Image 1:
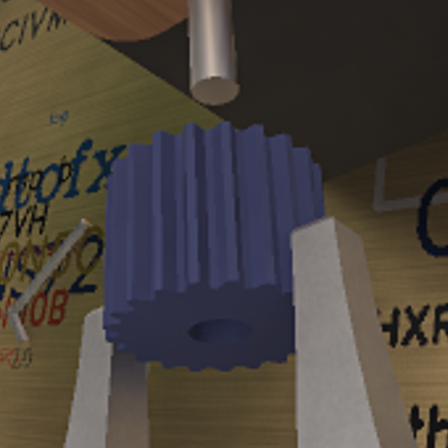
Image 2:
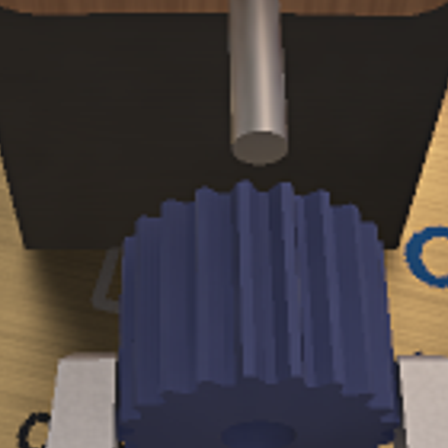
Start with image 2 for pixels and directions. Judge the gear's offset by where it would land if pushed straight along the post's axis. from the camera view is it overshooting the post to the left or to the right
to the left
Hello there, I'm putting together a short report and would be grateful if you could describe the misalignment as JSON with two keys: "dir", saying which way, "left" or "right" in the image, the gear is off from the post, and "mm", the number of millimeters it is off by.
{"dir": "left", "mm": 1.4}
